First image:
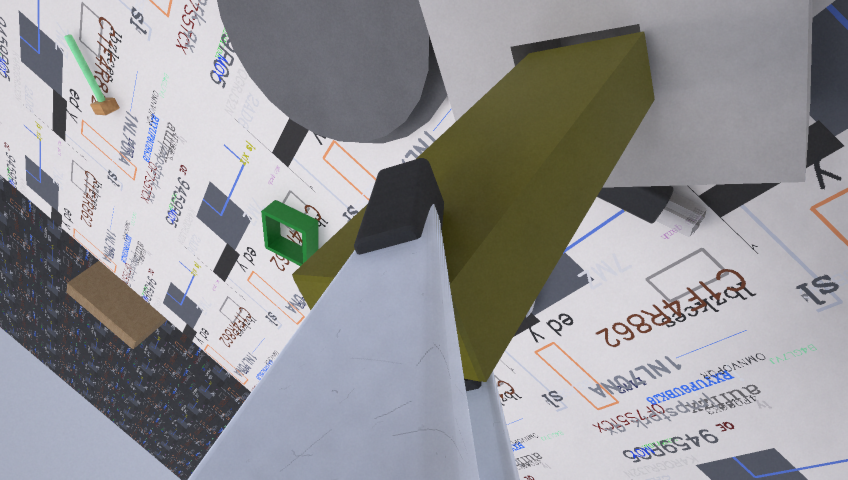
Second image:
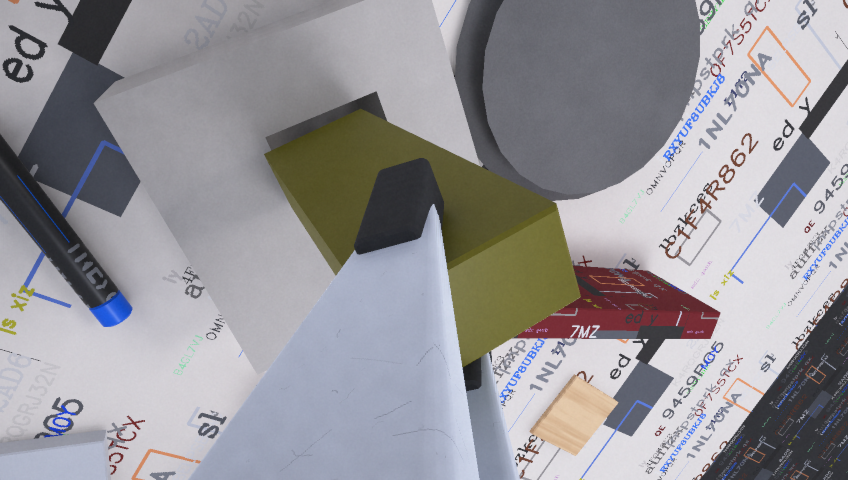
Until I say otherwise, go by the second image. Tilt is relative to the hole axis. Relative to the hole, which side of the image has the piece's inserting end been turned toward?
Left
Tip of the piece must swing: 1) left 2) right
2
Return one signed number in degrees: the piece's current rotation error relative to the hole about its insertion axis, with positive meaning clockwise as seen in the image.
-2
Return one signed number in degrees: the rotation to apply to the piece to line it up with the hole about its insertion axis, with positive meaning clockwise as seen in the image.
2
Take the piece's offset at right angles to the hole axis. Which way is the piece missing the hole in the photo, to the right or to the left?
It's missing it to the left.
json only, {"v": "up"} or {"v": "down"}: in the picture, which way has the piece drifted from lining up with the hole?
{"v": "down"}
